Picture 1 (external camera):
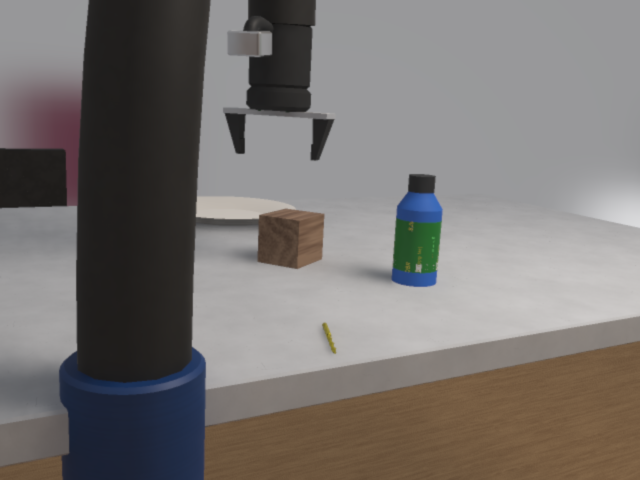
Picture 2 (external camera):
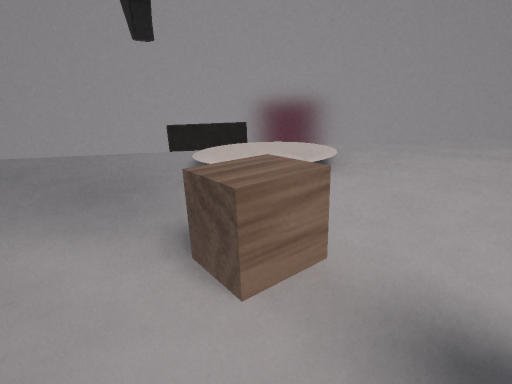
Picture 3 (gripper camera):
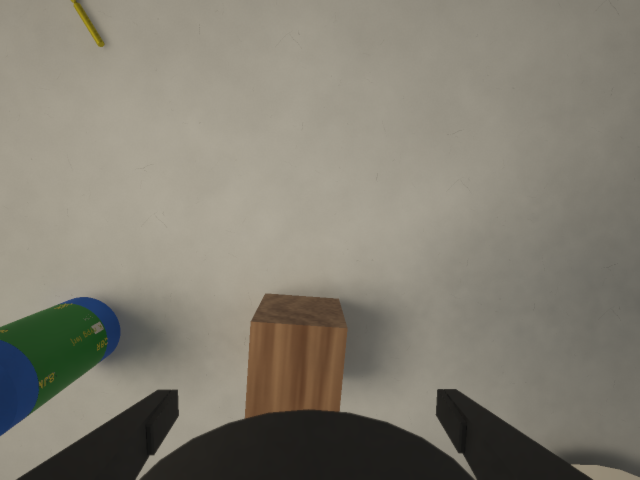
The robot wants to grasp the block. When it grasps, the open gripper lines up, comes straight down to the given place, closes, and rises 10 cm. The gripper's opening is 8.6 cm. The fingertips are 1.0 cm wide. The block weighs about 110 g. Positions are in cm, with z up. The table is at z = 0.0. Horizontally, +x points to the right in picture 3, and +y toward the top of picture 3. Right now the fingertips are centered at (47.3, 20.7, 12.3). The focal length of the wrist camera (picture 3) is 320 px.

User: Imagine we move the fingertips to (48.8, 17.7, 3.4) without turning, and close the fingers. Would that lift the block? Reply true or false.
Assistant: false

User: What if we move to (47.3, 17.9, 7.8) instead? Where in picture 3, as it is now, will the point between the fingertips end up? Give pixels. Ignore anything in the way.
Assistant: (309, 398)

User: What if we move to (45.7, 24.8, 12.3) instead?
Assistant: (259, 282)
